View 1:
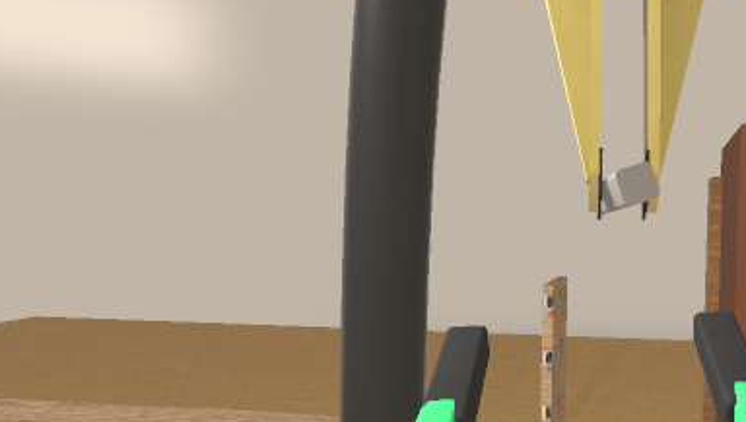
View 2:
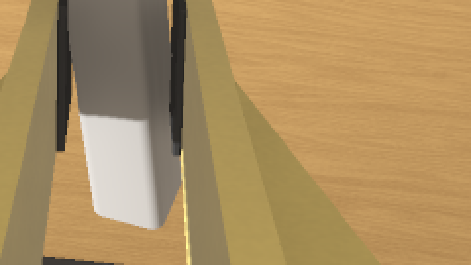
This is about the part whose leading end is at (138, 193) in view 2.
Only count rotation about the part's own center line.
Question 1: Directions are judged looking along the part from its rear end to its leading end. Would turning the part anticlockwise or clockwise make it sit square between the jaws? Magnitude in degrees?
20° anticlockwise

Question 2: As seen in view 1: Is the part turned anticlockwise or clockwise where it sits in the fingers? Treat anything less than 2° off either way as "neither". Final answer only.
anticlockwise

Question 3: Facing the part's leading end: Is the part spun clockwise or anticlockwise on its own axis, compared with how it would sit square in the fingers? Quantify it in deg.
20° anticlockwise
